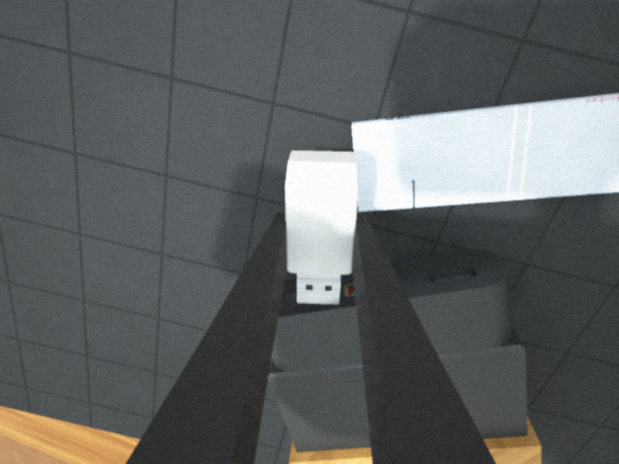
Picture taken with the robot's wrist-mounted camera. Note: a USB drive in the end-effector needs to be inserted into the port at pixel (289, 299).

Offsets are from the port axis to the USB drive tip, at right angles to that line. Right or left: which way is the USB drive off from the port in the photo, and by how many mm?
Right, 8.1 mm
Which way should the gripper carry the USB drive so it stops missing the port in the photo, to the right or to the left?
It should carry it to the left.
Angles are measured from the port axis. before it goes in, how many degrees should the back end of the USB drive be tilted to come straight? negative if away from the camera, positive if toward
-6°
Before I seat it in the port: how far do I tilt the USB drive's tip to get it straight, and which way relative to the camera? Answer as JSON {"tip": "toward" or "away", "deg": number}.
{"tip": "toward", "deg": 6}
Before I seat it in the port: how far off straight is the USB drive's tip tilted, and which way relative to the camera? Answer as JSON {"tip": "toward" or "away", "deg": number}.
{"tip": "away", "deg": 6}
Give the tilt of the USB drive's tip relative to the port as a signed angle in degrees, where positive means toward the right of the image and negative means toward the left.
-14°
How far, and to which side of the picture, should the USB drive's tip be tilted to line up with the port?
14° to the right
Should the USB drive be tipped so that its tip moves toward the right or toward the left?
Its tip should move toward the right.
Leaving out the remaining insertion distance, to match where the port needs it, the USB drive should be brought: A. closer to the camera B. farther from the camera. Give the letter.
B
